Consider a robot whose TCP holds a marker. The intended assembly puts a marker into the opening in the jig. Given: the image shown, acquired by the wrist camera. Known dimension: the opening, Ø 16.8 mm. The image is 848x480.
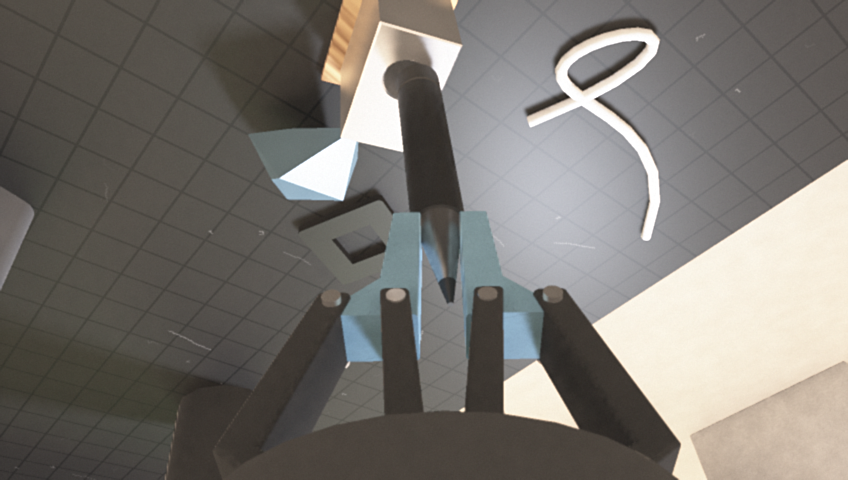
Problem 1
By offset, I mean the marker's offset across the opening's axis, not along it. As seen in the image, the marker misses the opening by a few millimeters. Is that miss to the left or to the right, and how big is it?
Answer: To the right, 4.3 mm
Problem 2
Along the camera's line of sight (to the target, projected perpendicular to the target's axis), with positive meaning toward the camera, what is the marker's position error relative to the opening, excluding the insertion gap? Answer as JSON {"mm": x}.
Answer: {"mm": 1.0}
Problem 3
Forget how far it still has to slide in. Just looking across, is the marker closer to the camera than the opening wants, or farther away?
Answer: closer
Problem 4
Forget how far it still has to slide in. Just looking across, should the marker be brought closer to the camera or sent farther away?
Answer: farther away
